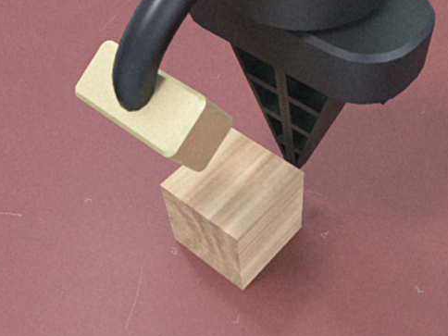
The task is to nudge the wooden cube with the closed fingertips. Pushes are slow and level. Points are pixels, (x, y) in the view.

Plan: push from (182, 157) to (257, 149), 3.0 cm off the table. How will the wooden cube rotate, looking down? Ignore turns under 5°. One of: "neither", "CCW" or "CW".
CW
